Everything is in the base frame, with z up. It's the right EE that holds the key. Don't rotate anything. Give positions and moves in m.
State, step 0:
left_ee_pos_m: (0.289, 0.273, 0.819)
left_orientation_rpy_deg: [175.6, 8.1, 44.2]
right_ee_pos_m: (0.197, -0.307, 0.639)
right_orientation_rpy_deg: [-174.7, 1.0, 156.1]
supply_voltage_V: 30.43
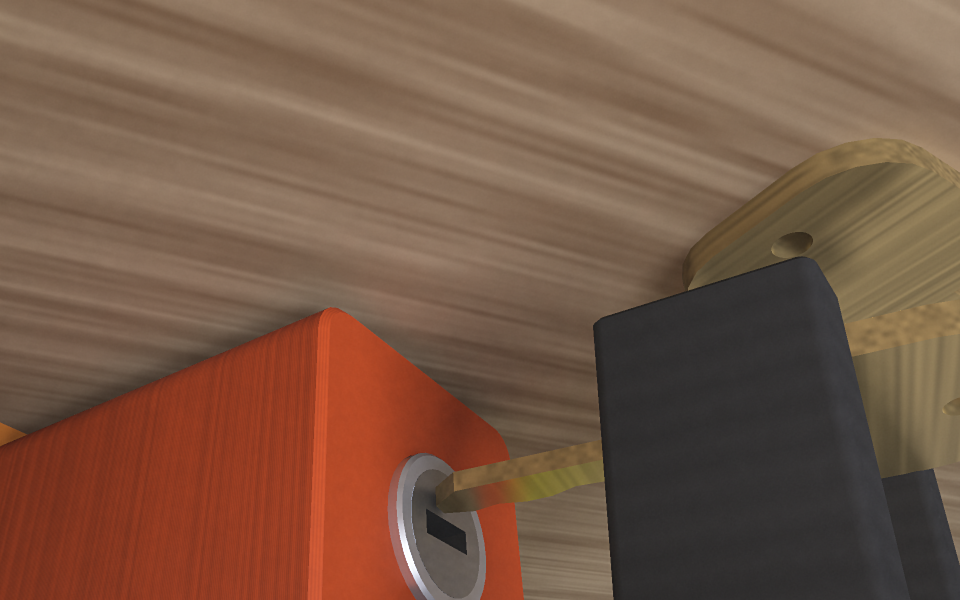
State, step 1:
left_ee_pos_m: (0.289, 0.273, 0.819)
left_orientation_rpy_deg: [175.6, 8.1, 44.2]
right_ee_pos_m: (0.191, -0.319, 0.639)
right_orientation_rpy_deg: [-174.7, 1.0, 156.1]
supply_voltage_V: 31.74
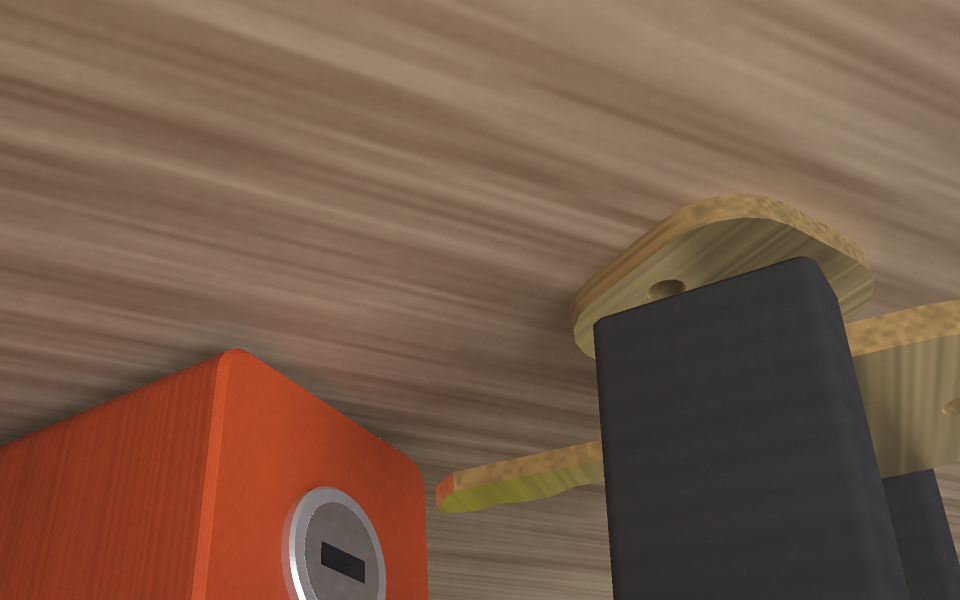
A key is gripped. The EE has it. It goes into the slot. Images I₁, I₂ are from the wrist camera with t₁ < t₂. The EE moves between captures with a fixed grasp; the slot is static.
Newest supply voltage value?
31.74 V
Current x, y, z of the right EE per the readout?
(0.191, -0.319, 0.639)
